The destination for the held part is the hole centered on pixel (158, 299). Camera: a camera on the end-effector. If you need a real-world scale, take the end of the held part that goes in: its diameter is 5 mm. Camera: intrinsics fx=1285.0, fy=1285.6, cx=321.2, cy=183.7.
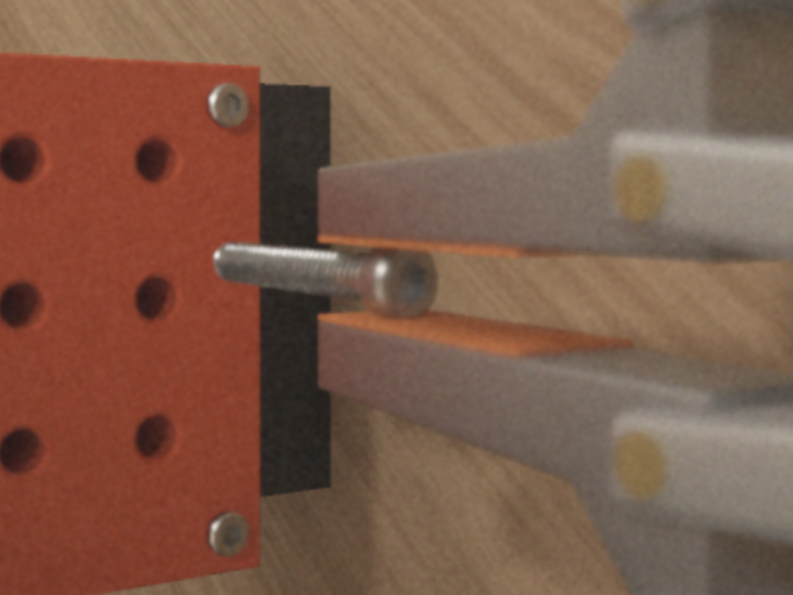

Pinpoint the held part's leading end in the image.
[230, 261]
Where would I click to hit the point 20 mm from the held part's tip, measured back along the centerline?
[316, 271]
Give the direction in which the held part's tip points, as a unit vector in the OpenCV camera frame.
[-0.53, 0.00, 0.85]
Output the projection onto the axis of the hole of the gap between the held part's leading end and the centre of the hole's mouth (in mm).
11.7
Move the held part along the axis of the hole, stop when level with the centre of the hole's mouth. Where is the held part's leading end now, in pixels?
[189, 257]
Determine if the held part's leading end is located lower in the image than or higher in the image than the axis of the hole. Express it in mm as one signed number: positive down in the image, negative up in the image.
-6.0
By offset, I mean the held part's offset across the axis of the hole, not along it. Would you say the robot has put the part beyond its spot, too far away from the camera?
Yes
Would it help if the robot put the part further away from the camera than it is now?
No
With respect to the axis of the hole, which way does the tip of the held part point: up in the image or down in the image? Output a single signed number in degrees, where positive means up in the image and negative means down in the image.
0
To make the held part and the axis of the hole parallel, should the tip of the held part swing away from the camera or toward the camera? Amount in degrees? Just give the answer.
1° away
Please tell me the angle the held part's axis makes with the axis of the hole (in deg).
1
